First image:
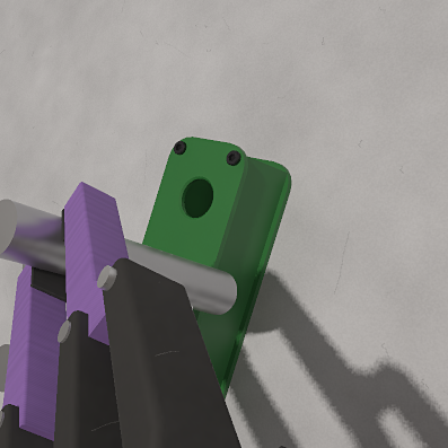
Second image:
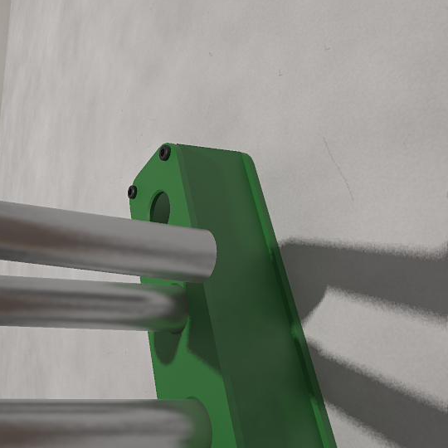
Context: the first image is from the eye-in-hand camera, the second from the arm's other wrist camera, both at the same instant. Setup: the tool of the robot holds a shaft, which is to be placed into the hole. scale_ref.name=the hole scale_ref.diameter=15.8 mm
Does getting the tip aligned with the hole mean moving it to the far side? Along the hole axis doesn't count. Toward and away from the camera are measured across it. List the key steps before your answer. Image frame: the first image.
The first image: tip at [218, 292], hole at [195, 197]
The second image: tip at [200, 256], hole at [157, 212]
Let g be the gap along the axis, d the offset away from the first image's camera, and s the offset downward in the first image
s ≈ 31.8 mm
In the first image it looks -17.7 mm out along the axis: 0.67 g + 0.74 d - 0.07 s = -17.7
In the second image it looks -13.1 mm out along the axis: 0.88 g + 0.38 d - 0.26 s = -13.1
Solving: g = 5.8 mm, d = -26.2 mm
Answer: Yes
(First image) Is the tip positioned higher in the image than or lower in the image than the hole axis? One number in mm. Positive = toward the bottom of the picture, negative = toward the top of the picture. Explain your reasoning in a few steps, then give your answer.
Tip at [218, 292], hole at [195, 197]
Gap along the axis ≈ 6.2 mm
Pushed straight in, it lands at [229, 294]
Its miss has a component of 85.2 px toward the bottom of the picture
Scale that way ≈ 2.68 px/mm
Offset = 85.2 / 2.68 = 31.8 mm
Answer: +31.8
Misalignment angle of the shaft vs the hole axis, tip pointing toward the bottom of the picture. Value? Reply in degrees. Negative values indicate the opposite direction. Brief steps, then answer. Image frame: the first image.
Tip at [218, 292]
50 mm back along its center line: [116, 262]
If it were straight, that would be at [115, 272]
The difference has a component of 10.4 px toward the top of the picture
At about 3.29 px/mm, that's 10.4 / 3.29 = 3.2 mm
Its back end leans asin(3.2 / 50) = 4° that way, so its tip points toward the bottom of the picture
Answer: +4
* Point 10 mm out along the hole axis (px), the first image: [178, 192]
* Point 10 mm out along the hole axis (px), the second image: [132, 210]
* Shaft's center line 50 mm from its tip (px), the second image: [30, 234]
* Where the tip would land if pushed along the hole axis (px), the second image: [219, 257]
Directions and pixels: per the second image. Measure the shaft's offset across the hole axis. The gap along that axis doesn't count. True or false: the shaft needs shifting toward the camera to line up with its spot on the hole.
False
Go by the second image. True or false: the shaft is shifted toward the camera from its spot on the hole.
True
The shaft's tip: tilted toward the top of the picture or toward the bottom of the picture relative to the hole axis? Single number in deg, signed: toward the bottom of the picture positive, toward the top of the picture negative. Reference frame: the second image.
+3
